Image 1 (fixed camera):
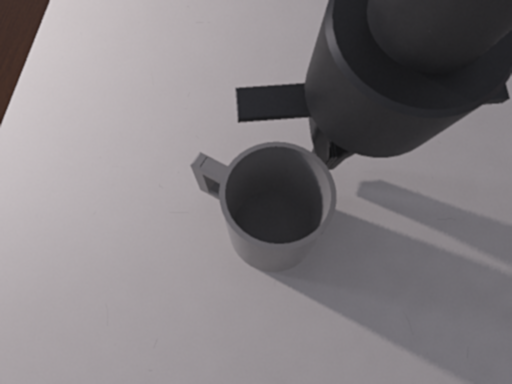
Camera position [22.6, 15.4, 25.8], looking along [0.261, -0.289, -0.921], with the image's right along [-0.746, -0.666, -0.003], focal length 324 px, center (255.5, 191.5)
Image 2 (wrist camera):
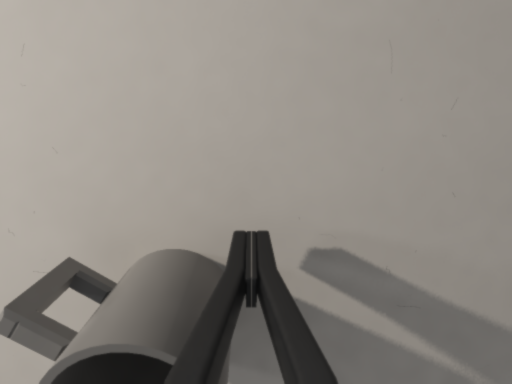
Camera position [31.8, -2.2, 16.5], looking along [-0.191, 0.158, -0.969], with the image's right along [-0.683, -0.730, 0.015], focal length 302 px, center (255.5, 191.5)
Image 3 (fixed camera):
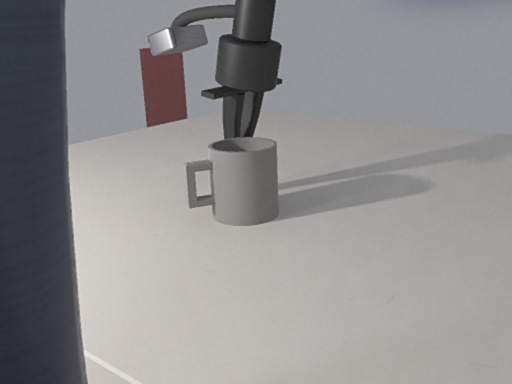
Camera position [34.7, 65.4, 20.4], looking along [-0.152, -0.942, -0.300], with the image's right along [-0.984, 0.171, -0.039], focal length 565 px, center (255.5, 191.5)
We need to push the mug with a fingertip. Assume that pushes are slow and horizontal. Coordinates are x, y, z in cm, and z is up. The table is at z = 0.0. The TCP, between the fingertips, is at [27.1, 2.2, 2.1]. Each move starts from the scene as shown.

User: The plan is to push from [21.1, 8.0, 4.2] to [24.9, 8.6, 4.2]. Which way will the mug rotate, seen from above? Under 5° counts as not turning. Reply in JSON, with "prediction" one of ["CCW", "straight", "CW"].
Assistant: {"prediction": "straight"}

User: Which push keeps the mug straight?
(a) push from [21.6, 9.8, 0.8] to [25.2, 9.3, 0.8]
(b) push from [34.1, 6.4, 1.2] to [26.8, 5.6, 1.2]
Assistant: (a)

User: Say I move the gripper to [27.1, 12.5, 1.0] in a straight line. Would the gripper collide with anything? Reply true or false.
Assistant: true

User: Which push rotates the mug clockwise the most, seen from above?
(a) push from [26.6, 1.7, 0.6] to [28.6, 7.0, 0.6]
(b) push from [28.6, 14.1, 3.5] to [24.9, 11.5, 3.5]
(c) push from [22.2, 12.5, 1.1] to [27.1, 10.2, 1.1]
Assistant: (c)
